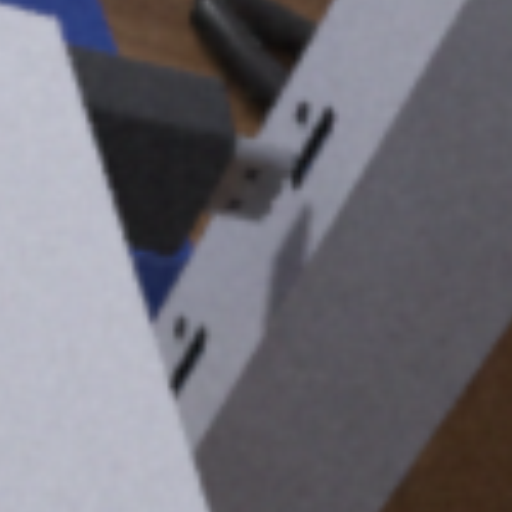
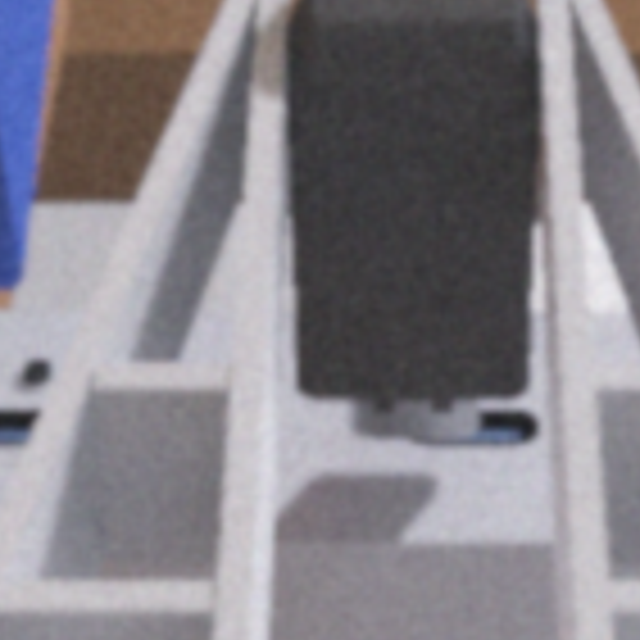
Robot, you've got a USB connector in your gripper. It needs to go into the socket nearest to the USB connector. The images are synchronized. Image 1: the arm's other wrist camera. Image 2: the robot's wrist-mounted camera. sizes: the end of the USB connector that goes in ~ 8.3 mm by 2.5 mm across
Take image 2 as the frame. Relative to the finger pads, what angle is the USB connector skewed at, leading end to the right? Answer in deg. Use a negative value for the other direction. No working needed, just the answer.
0

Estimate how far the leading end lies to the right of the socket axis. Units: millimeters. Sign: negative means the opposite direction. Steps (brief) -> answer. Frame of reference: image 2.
Leading end at (412, 425), socket at (470, 426)
Gap along the axis ≈ 1.8 mm
Pushed straight in, it lands at (412, 445)
Its miss has a component of 57.7 px to the left
Scale that way ≈ 15.81 px/mm
Offset = 57.7 / 15.81 = 3.6 mm
So: -3.6

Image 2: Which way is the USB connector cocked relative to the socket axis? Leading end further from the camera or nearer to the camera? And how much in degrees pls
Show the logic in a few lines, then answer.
Leading end at (412, 425)
30 mm back along its center line: (413, 79)
If it were straight, that would be at (412, 65)
The difference has a component of 13.6 px nearer to the camera
At about 11.96 px/mm, that's 13.6 / 11.96 = 1.1 mm
Its rear end leans asin(1.1 / 30) = 2° that way, so its leading end points further from the camera
So: 2° further

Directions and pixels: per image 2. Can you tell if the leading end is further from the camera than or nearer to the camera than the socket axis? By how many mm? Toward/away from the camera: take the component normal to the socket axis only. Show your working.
Image 2: leading end at (412, 425), socket at (470, 426)
Image 1: leading end at (277, 186), socket at (312, 148)
Let g be the gap along the axis, d the offset away from image 2's camera, and s the offset to the right in image 2
s ≈ -3.7 mm
In image 2 it looks 0.0 mm out along the axis: 0.66 g + 0.75 d + 0.01 s = 0.0
In image 1 it looks 2.1 mm out along the axis: 0.93 g + 0.29 d - 0.24 s = 2.1
Solving: g = 1.8 mm, d = -1.5 mm
So: 1.5 mm nearer
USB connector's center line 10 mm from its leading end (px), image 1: (167, 162)
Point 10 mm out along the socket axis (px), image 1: (202, 120)
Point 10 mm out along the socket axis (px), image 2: (472, 315)
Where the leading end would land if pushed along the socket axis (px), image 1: (297, 191)

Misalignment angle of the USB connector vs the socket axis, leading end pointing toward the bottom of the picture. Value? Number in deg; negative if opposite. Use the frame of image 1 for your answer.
-1
